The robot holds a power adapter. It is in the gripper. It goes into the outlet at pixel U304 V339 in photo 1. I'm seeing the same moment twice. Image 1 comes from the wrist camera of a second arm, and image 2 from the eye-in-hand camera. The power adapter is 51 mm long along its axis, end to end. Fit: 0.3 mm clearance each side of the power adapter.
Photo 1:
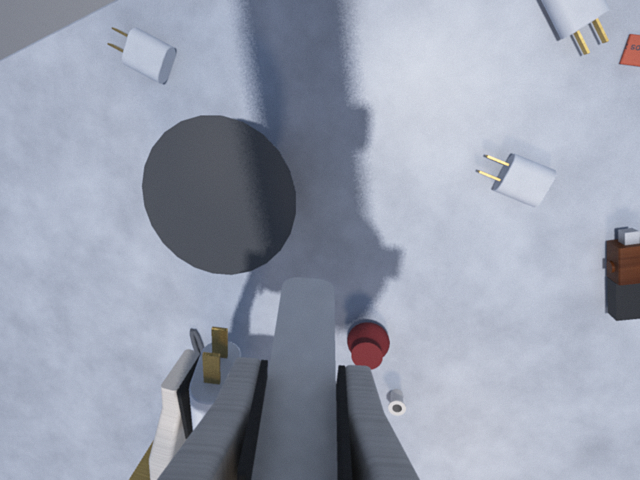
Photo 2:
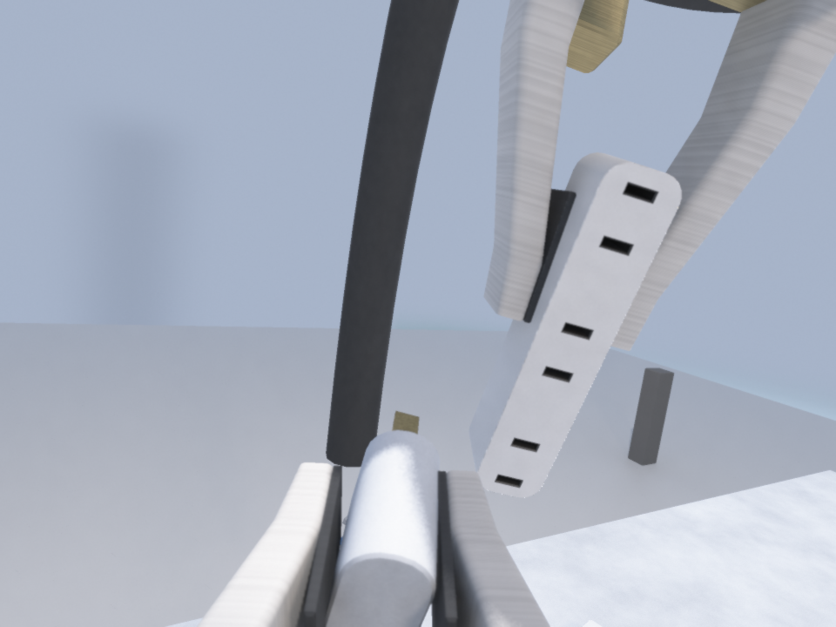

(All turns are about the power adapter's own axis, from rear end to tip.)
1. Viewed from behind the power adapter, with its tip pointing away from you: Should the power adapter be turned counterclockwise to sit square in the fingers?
yes

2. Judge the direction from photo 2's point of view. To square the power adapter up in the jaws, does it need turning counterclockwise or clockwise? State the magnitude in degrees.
12° counterclockwise

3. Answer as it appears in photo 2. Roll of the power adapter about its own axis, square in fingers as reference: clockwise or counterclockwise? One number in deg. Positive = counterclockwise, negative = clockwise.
-12

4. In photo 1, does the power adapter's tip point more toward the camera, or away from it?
toward

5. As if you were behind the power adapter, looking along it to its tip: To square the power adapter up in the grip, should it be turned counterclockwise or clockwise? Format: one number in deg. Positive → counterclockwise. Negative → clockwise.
12

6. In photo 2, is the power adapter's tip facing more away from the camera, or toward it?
away
